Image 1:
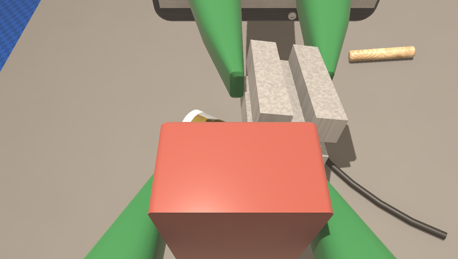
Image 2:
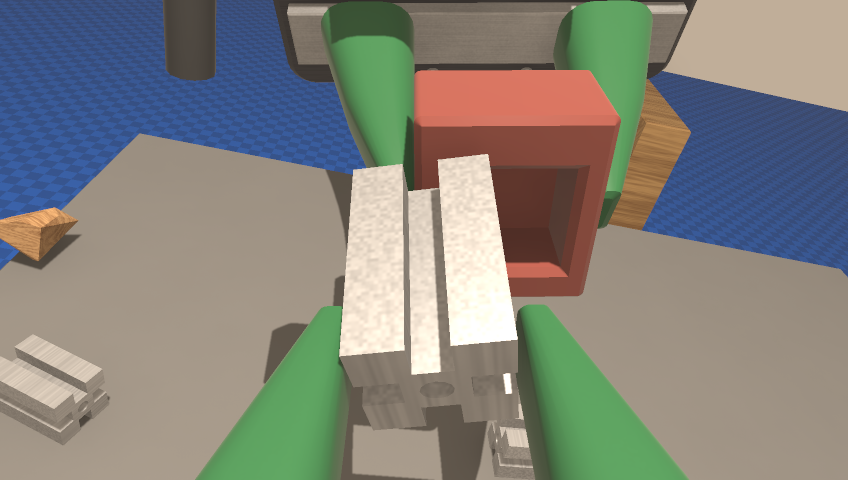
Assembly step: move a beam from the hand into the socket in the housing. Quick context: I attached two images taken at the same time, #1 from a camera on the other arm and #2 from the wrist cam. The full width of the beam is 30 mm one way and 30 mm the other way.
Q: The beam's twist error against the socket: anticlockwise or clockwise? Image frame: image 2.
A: The twist error is anticlockwise.
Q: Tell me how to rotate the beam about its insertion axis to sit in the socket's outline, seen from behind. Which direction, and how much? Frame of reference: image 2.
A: Clockwise, 7 degrees
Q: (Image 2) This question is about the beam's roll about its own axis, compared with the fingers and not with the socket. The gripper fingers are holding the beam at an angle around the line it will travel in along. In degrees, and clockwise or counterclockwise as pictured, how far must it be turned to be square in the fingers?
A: 7 degrees, clockwise
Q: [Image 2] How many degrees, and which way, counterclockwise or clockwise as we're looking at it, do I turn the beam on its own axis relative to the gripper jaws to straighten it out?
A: 7 degrees clockwise
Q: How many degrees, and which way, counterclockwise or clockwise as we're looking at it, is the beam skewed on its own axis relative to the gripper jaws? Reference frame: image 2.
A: 7 degrees counterclockwise
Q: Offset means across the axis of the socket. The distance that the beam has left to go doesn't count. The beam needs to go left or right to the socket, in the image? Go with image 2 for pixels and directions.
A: Right
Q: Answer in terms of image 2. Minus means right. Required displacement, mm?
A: -19.3 mm
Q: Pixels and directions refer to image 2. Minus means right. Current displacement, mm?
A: 19.3 mm
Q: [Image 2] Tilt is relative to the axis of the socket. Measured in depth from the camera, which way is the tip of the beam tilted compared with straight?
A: Toward the camera
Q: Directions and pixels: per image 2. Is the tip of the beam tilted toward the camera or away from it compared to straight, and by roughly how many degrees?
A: Toward the camera, 11°
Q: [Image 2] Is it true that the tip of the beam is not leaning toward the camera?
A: No
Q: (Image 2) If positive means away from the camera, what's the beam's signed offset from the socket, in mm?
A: -10.3 mm
